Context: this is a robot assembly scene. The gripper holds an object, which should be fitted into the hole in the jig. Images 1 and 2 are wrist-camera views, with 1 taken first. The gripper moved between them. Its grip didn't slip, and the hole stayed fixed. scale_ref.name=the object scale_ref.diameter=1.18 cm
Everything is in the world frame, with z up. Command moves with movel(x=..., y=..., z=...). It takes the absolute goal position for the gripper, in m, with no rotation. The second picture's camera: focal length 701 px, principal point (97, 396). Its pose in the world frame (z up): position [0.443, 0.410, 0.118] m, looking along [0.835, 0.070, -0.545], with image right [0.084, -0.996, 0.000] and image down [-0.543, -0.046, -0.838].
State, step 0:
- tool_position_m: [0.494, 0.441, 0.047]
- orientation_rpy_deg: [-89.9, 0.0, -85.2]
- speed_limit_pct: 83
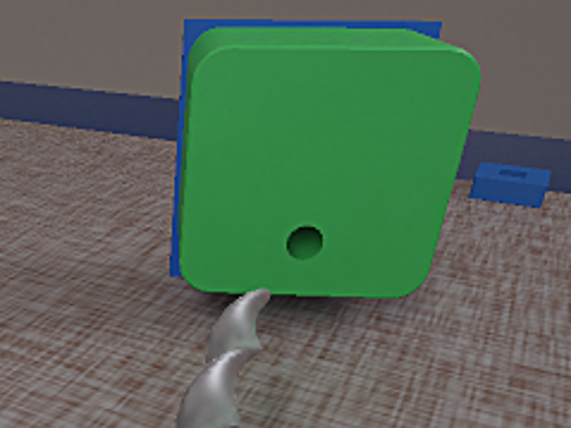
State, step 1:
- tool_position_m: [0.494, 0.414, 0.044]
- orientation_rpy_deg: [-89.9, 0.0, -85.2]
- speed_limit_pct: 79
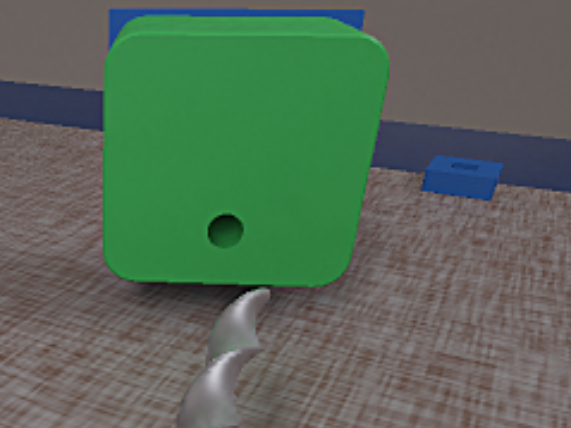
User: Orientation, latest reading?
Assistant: [-89.9, 0.0, -85.2]
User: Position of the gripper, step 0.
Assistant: [0.494, 0.441, 0.047]
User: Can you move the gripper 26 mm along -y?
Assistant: movel(x=0.494, y=0.388, z=0.044)
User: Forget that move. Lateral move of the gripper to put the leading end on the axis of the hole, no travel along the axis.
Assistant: movel(x=0.494, y=0.414, z=0.035)
